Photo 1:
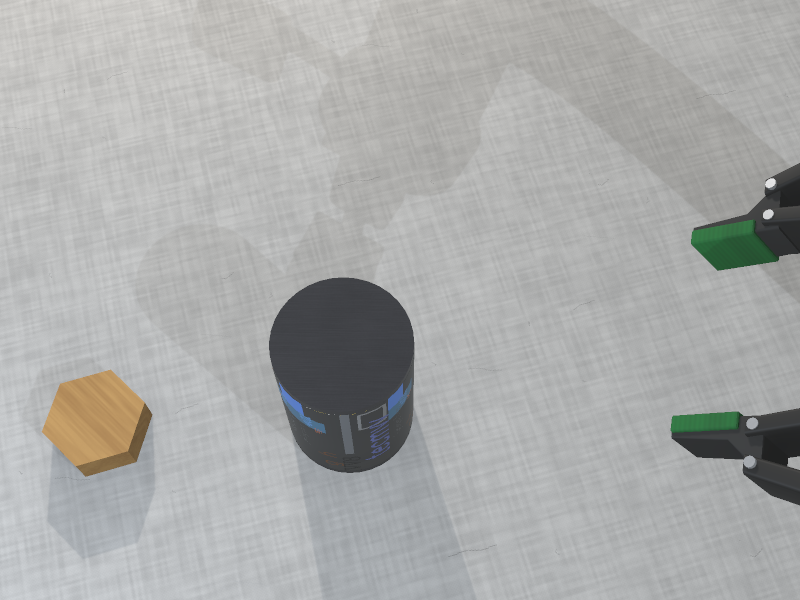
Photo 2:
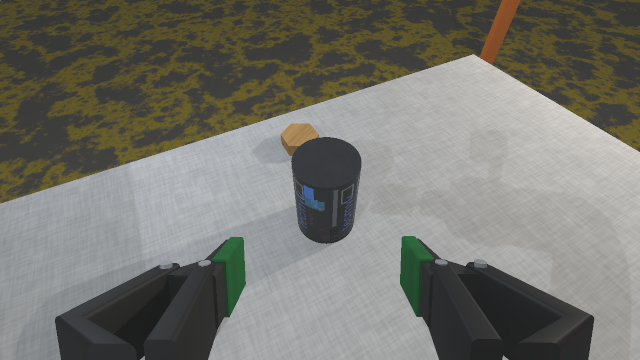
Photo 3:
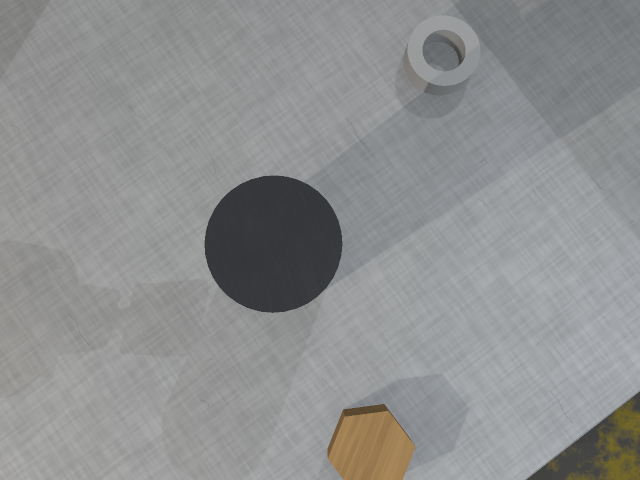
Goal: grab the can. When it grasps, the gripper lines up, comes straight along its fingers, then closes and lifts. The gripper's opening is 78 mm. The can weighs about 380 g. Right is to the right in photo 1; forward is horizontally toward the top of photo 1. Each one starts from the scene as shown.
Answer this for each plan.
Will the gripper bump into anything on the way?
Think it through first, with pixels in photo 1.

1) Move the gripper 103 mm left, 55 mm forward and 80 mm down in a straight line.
Path of the gripper's tip: [695, 339] to [442, 299]
Height above the table: 201 mm to 121 mm
Nothing is in the way.
Answer: No

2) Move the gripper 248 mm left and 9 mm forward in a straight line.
Path of the gripper's tip: [695, 339] to [107, 321]
Height above the table: 201 mm to 201 mm
Nothing is in the way.
Answer: No

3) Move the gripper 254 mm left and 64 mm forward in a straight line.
Path of the gripper's tip: [695, 339] to [106, 206]
Height above the table: 201 mm to 201 mm
Nothing is in the way.
Answer: No
